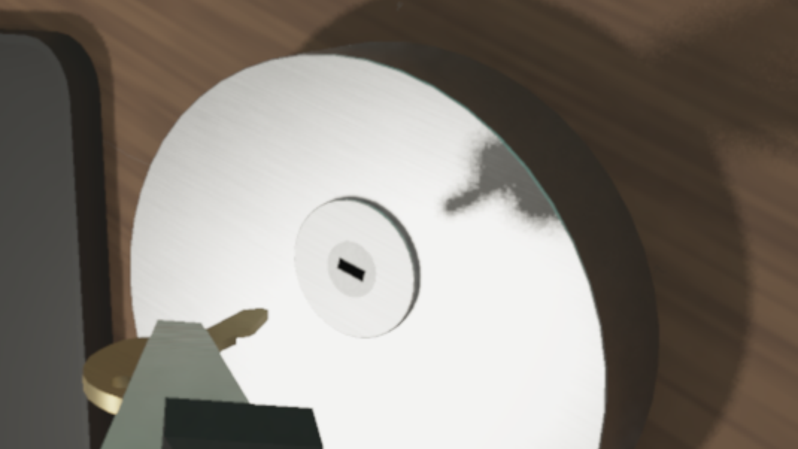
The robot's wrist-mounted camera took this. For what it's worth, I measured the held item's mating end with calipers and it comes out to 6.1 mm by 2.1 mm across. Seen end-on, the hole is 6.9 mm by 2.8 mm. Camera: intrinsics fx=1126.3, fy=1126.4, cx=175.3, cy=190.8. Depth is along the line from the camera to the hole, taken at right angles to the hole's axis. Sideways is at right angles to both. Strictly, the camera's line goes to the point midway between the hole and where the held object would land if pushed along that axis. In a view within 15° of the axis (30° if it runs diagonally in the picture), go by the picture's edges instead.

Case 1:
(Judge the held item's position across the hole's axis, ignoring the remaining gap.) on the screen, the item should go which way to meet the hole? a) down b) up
b

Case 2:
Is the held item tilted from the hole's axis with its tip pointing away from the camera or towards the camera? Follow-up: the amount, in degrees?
3 degrees towards

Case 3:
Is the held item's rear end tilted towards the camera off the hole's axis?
No
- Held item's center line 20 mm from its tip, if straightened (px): (195, 344)
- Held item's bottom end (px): (265, 313)

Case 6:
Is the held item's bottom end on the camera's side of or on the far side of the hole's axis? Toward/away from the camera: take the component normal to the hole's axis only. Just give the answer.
Camera's side
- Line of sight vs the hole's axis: 37 degrees
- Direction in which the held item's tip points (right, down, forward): [0.68, -0.27, 0.68]

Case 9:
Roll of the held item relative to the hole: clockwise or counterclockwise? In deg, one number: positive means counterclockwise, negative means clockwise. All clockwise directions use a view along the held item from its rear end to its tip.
11

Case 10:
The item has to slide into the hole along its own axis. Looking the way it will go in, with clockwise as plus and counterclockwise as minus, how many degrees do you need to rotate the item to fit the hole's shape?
+11°
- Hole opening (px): (351, 269)
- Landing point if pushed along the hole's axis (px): (357, 272)
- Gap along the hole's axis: 31.1 mm
